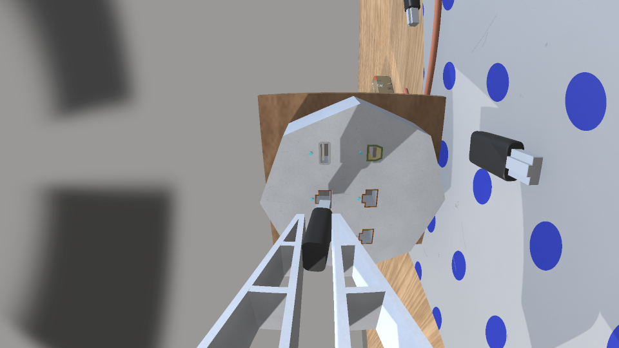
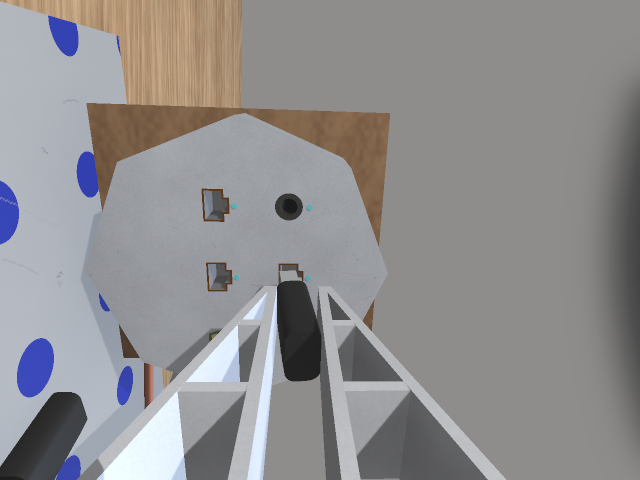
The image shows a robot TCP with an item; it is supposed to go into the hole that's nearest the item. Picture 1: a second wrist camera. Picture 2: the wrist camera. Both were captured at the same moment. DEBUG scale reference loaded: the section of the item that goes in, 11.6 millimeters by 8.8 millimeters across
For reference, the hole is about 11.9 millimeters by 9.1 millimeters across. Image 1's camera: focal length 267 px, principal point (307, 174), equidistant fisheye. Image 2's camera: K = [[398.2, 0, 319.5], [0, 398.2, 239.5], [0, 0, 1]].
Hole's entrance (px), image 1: (325, 199)
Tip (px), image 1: (325, 208)
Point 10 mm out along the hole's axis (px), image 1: (325, 207)
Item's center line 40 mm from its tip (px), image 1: (316, 247)
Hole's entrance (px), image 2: (288, 277)
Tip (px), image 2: (287, 283)
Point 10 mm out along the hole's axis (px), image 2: (287, 288)
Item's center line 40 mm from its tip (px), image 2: (299, 341)
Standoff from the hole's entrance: 8.6 mm
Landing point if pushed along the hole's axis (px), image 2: (288, 274)
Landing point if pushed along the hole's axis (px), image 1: (325, 201)

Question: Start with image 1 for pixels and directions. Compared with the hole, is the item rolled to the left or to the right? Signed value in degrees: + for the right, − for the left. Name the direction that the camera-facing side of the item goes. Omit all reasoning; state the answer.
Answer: 0.0

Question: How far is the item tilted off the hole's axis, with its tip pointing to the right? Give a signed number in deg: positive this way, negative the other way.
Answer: 7.2

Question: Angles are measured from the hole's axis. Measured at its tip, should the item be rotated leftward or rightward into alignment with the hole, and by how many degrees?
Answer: Leftward, 7.2°

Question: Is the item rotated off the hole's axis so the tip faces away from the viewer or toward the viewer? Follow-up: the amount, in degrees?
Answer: Away, 2.5°

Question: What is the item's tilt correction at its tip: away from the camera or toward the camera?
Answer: The tip needs 2.5° toward the camera.

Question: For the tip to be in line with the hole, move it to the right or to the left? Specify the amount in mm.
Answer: 0.0 mm

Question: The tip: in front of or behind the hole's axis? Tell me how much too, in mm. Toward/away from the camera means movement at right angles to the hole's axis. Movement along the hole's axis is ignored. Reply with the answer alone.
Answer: Behind, 1.4 mm

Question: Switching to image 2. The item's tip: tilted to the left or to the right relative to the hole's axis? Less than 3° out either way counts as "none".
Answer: Left

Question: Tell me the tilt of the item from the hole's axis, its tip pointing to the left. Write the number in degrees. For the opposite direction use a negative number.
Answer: 7.4
